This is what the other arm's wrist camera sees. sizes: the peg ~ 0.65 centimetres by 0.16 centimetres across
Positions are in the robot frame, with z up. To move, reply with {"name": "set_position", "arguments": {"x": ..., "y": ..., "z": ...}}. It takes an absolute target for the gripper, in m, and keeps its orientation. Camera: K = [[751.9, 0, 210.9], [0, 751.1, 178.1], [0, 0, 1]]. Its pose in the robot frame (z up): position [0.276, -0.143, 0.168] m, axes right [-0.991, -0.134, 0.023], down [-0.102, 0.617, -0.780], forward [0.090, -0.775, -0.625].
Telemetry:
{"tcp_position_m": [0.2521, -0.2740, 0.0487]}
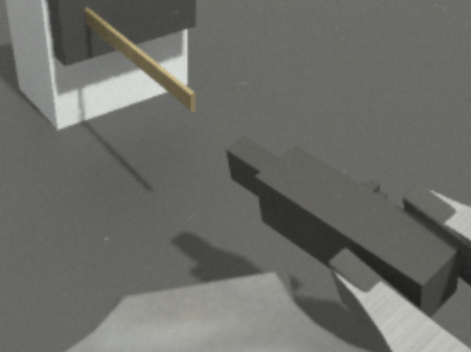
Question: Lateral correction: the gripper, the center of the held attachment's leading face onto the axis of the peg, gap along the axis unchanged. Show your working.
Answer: Now at [0.2521, -0.2740, 0.0487]
Move by [-0.0028, -0.0026, 0.0017]
x: 0.2521 - 0.0028 = 0.2493
y: -0.2740 - 0.0026 = -0.2766
z: 0.0487 + 0.0017 = 0.0504
Answer: {"name": "set_position", "arguments": {"x": 0.2493, "y": -0.2766, "z": 0.0504}}
